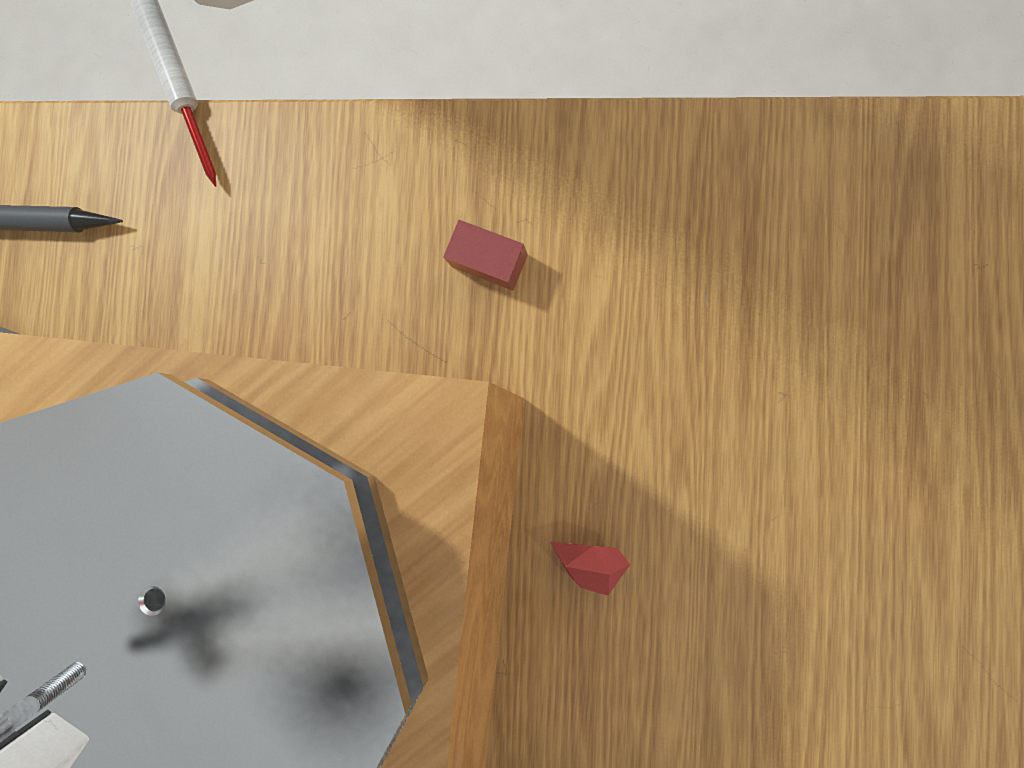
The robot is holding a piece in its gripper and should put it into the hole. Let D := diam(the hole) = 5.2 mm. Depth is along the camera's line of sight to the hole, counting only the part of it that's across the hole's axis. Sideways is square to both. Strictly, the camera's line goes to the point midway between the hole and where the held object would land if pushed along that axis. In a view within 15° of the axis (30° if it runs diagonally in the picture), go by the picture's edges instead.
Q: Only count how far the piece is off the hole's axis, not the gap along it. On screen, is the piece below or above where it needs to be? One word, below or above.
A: below

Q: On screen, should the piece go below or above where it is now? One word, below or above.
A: above

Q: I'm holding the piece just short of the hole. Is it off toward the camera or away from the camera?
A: It's off away from the camera.

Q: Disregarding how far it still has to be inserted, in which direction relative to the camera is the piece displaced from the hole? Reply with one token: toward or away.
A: away

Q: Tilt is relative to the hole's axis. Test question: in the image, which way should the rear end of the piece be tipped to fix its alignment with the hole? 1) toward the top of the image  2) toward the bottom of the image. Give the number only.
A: 1

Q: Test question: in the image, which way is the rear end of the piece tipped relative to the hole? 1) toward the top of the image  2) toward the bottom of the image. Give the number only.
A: 2

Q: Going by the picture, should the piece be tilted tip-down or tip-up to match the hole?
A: tip-down
